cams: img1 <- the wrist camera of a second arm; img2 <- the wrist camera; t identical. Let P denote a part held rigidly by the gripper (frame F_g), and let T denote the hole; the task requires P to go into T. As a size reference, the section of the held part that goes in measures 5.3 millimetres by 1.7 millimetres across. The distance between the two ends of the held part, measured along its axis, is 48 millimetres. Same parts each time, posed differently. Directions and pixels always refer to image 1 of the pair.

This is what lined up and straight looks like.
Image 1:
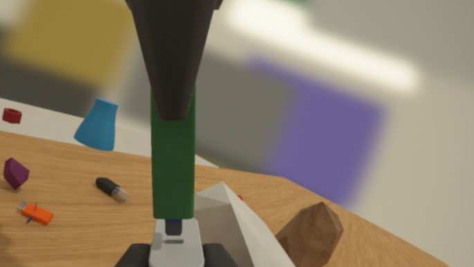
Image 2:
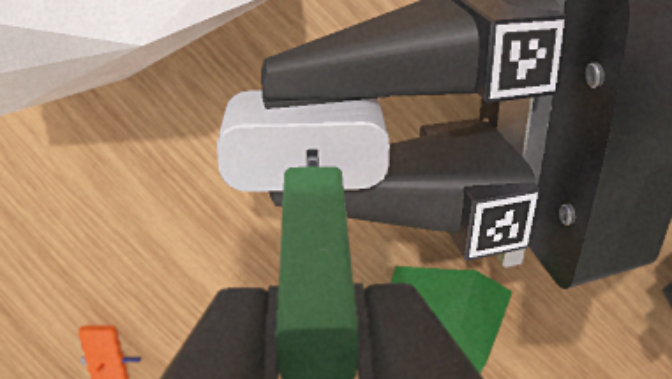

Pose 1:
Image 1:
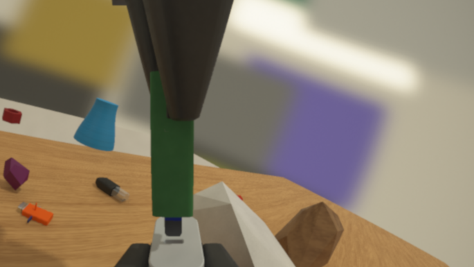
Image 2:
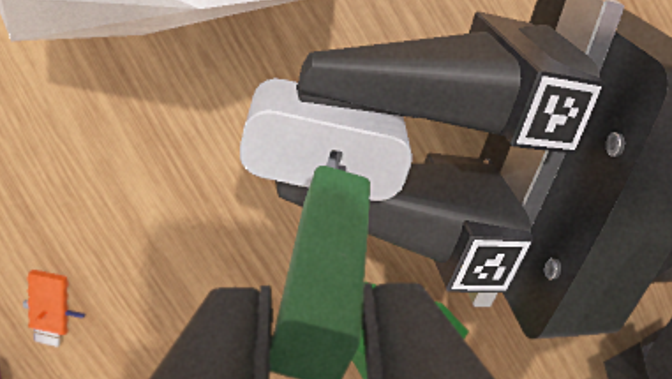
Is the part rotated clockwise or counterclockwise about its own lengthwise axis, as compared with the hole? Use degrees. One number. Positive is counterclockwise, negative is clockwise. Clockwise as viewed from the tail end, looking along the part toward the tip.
-2.1
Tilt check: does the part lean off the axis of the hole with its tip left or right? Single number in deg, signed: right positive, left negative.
0.1
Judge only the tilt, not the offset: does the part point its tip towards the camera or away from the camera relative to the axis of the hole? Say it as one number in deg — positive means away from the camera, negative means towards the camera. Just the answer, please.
-4.8
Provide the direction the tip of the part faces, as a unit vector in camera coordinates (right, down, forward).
[0.00, 0.99, 0.10]

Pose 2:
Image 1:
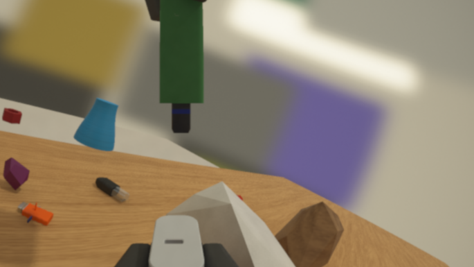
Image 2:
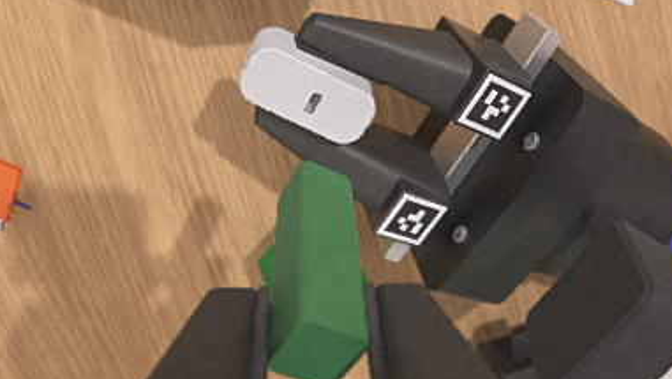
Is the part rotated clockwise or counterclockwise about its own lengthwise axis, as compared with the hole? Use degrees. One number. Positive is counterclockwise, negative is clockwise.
1.3
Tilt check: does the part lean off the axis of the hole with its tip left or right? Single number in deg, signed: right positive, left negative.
0.0
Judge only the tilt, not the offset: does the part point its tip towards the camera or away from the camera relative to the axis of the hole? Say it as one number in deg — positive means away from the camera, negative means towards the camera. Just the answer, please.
0.0
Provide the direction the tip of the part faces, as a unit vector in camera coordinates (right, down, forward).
[0.00, 0.98, 0.18]
